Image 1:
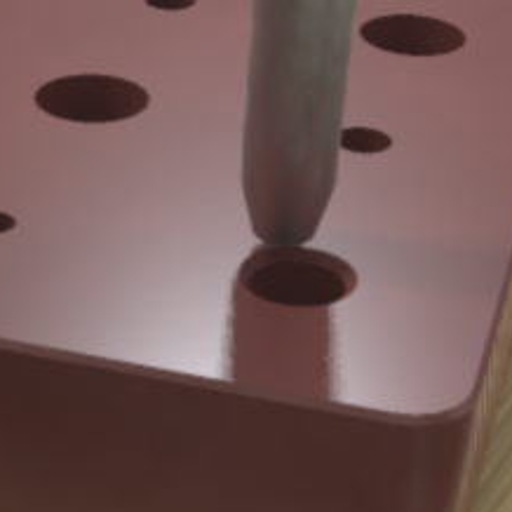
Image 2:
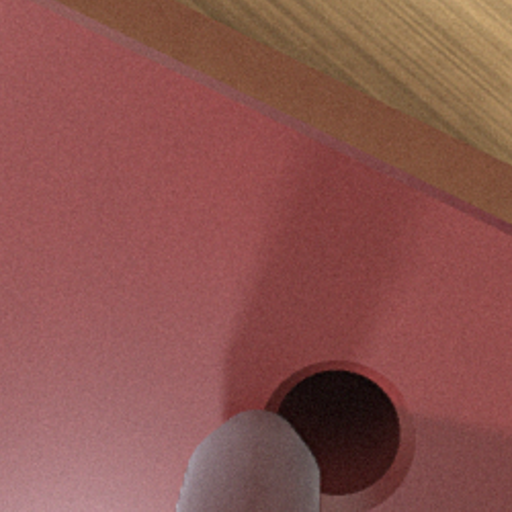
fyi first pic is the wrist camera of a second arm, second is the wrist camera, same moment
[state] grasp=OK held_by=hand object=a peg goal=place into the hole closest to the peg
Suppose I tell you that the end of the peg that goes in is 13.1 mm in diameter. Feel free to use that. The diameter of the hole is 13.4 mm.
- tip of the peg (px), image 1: (283, 230)
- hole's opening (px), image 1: (298, 275)
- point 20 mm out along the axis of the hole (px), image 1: (311, 139)
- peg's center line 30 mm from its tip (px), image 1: (302, 19)
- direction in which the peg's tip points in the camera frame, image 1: [-0.03, 0.77, 0.64]
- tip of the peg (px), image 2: (257, 452)
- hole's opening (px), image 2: (337, 438)
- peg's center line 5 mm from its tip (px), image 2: (254, 474)
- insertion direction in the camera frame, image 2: [0.01, -0.03, 1.00]
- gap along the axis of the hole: 3 mm
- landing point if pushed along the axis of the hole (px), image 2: (258, 442)
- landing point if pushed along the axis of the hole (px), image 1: (282, 246)
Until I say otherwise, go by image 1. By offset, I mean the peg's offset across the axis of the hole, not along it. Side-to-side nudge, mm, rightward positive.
3 mm
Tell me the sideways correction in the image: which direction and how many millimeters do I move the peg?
Right, 3 mm
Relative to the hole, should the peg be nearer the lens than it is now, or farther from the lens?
Nearer
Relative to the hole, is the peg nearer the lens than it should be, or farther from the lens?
Farther
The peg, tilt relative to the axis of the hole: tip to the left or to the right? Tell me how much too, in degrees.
0.0°
